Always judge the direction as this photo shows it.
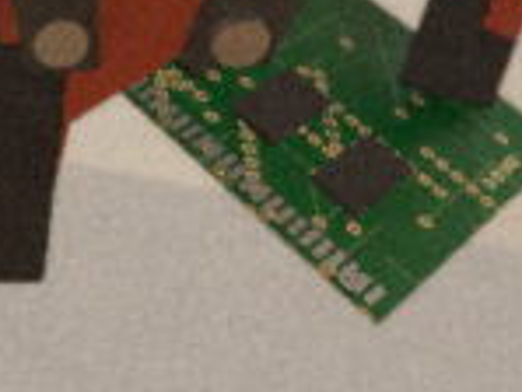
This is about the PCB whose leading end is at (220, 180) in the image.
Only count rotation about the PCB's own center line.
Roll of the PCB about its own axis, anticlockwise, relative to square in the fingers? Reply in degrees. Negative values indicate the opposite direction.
-28
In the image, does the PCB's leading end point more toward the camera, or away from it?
toward
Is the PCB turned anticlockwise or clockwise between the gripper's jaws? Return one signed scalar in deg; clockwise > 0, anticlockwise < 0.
28
